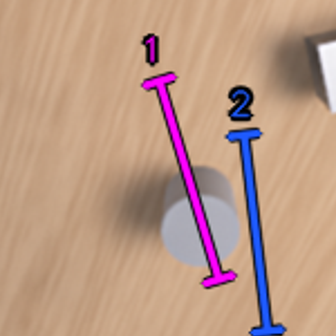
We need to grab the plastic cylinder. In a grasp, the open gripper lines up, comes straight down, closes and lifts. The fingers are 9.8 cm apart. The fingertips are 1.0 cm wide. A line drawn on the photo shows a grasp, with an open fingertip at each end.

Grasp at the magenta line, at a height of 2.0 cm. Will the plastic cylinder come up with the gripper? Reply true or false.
true
